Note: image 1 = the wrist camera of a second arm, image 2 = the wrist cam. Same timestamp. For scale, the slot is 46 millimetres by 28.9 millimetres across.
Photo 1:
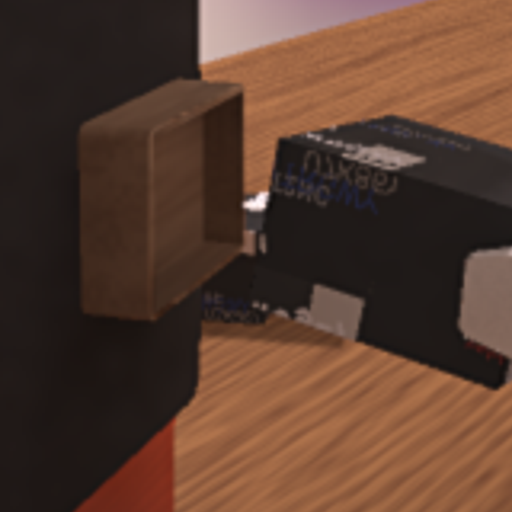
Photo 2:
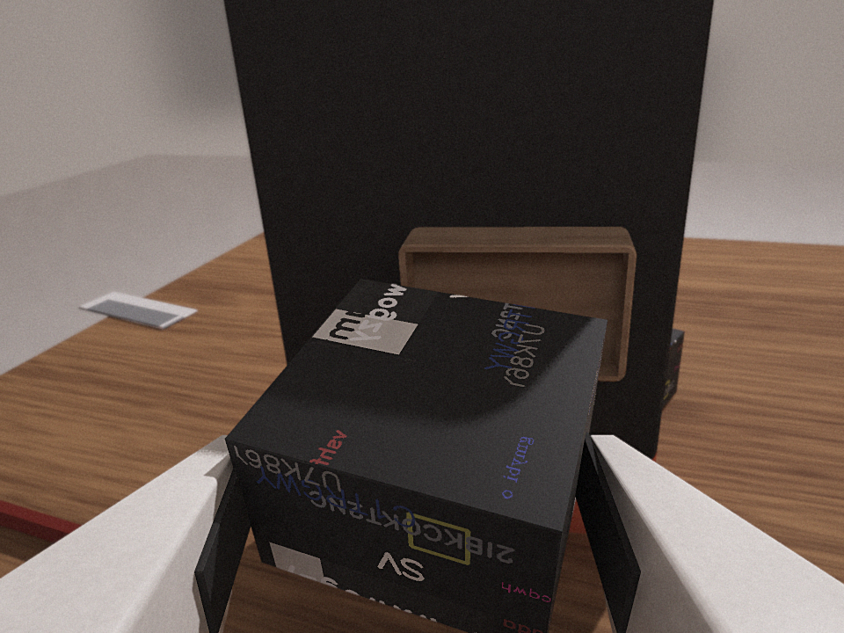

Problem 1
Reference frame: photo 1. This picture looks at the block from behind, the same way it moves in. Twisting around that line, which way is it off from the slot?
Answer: Clockwise.
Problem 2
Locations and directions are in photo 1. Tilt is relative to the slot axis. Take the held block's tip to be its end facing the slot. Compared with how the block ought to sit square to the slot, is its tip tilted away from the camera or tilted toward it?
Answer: Away from the camera
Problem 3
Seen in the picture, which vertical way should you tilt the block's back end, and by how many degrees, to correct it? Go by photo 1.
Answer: Up, 10.5°
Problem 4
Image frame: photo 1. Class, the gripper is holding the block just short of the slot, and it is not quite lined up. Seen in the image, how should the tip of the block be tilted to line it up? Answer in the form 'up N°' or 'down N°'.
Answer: down 10.5°
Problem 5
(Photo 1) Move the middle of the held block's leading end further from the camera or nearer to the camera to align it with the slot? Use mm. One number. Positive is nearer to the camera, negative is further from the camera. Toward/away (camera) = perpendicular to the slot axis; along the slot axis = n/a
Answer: -6
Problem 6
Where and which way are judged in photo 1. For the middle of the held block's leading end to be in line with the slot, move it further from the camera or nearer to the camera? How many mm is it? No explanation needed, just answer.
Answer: Further, 6 mm
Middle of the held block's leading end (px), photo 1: [323, 204]
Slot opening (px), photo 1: [202, 196]
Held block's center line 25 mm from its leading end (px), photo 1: [461, 247]
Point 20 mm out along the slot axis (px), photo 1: [313, 206]
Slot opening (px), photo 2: [512, 315]
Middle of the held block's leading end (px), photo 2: [475, 358]
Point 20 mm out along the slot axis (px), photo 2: [507, 360]
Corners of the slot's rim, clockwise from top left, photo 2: [404, 251], [628, 252], [618, 376], [413, 368]
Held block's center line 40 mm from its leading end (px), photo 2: [393, 532]
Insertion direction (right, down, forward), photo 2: [0.18, -0.43, 0.88]
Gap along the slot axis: 23 mm
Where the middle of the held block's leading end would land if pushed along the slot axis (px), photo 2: [486, 305]
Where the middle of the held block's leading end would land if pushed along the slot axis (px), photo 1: [190, 191]
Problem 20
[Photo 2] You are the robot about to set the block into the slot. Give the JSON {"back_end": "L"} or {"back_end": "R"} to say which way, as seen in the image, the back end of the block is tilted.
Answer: {"back_end": "L"}
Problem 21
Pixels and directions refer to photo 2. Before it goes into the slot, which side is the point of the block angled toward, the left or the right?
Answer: It's angled toward the right.
